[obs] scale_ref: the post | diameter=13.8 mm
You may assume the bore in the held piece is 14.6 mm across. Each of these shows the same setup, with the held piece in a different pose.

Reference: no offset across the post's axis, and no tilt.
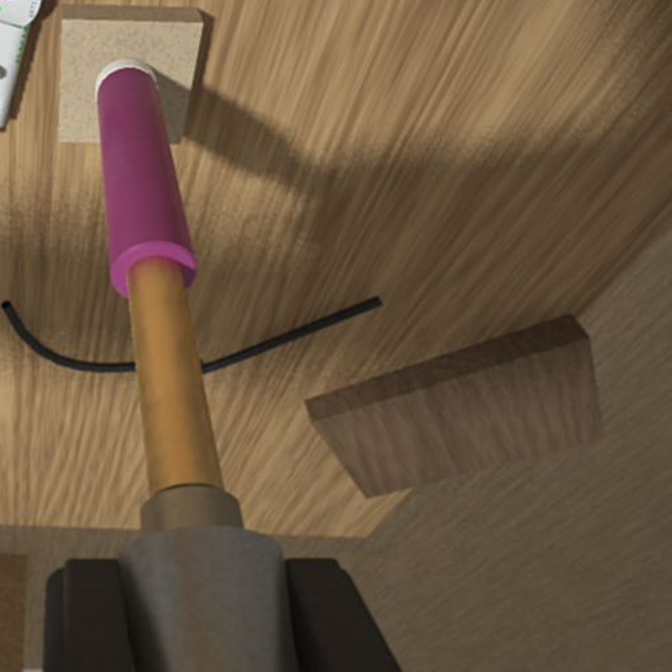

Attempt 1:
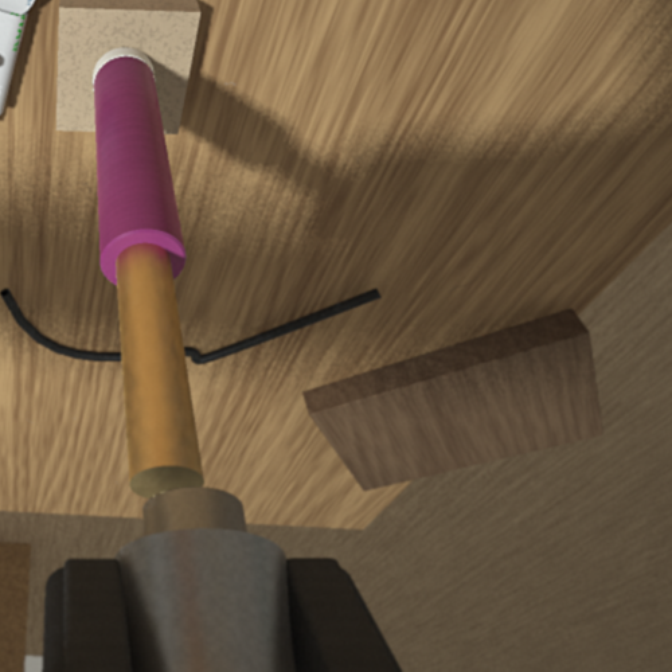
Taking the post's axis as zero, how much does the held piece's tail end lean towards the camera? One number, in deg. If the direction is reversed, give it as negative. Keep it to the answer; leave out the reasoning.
-1

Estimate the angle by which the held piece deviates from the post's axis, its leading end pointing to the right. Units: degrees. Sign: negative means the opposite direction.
1

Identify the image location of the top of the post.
[166, 483]

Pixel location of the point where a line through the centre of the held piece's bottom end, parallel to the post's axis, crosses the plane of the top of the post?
[188, 483]

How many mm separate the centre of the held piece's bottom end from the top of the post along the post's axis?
5 mm

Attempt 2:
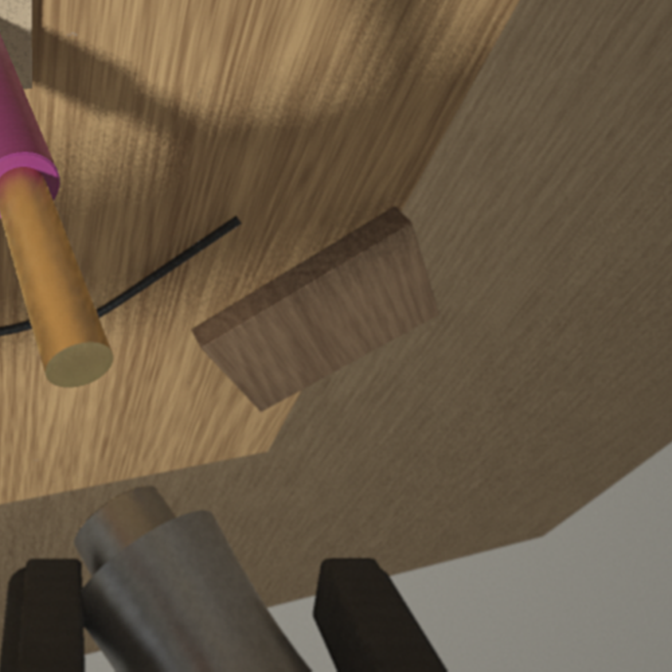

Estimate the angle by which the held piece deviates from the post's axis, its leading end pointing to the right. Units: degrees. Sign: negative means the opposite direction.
-14

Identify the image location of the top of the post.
[79, 365]

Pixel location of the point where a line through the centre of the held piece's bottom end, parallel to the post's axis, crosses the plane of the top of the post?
[79, 400]

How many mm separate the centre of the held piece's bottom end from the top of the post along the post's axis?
26 mm

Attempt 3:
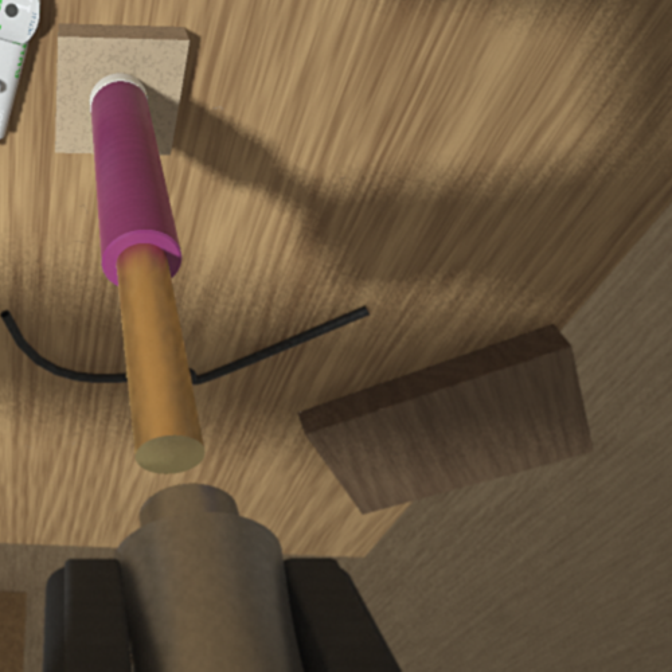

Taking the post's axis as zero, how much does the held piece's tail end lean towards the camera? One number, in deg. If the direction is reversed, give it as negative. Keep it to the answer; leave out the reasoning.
6

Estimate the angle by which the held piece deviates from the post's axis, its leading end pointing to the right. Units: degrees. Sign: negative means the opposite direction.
-1

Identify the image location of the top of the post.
[170, 455]

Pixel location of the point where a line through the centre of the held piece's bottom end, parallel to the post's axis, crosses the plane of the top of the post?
[178, 455]

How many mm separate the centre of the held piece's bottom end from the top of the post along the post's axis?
12 mm

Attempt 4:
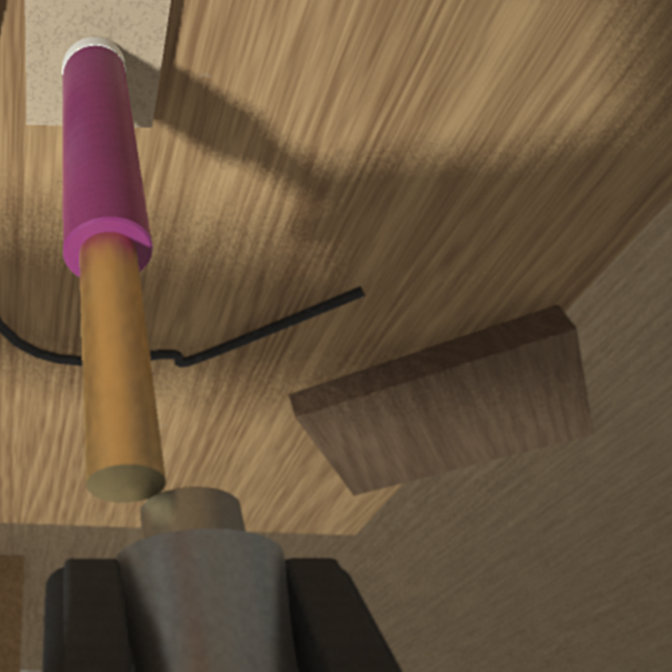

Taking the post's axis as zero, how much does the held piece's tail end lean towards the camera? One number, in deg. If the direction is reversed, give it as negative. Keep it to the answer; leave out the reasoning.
-2

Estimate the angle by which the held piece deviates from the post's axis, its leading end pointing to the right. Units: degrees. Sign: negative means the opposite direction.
0

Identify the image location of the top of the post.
[125, 484]

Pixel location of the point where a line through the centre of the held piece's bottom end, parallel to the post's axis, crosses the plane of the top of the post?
[189, 505]

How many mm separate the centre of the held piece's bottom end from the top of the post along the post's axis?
0 mm

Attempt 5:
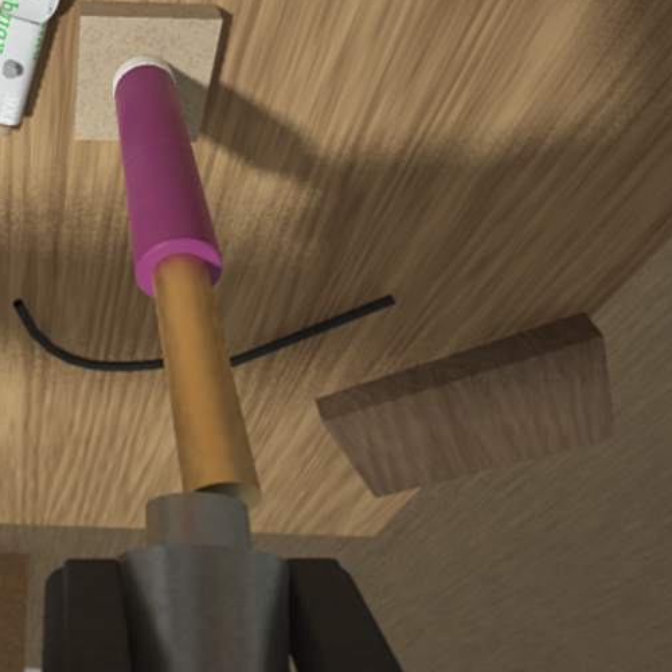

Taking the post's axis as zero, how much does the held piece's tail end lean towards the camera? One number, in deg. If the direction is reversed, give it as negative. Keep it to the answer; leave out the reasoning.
-9

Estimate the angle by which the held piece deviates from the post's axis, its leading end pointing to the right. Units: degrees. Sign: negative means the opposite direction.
5

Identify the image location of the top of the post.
[223, 500]

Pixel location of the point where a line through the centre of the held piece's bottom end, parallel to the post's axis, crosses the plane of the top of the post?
[194, 497]

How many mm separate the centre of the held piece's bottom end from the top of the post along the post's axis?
2 mm

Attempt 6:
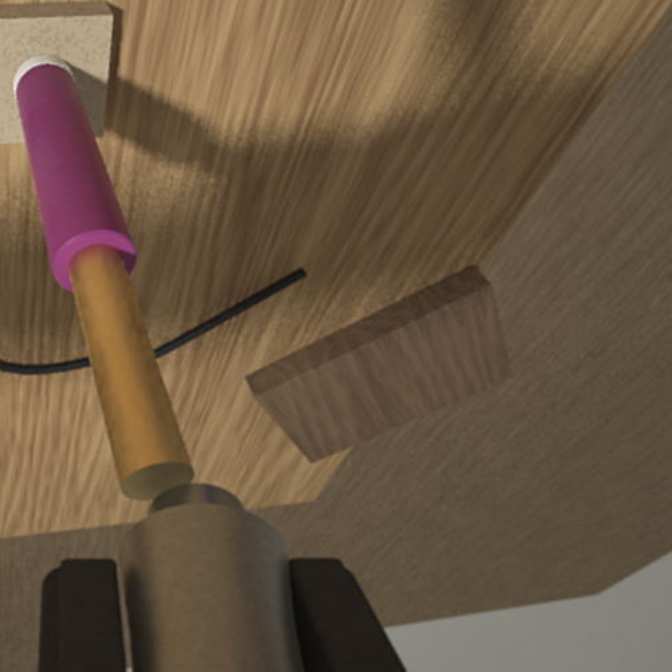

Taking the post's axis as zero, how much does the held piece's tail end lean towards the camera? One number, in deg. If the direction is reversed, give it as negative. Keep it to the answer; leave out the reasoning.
18

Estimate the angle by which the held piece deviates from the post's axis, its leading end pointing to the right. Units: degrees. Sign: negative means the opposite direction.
9

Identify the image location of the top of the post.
[157, 482]

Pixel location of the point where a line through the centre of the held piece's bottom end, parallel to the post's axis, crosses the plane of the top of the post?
[188, 492]

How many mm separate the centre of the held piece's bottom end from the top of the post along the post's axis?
5 mm

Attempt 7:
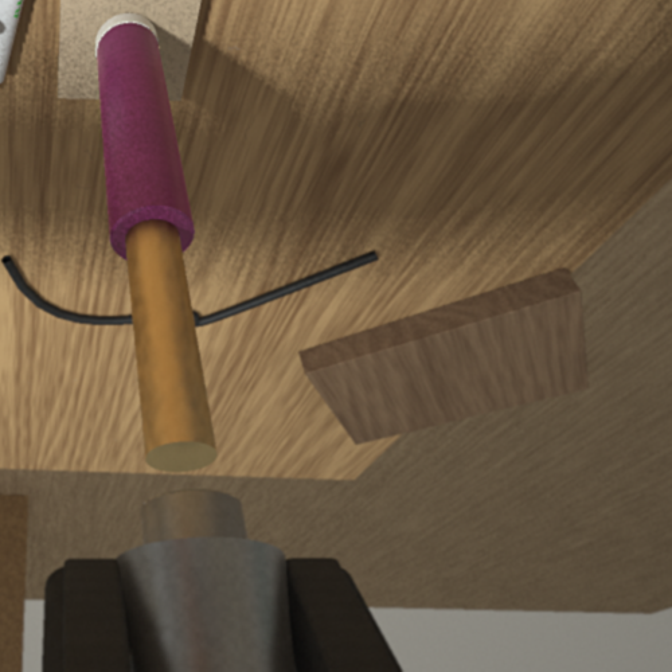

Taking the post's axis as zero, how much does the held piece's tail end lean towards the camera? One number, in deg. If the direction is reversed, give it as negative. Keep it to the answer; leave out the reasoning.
-1

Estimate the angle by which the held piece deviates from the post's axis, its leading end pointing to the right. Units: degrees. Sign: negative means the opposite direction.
0

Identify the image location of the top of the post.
[181, 457]

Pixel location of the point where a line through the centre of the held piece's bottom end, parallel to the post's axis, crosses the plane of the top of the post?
[182, 451]

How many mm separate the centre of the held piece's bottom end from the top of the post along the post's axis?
11 mm
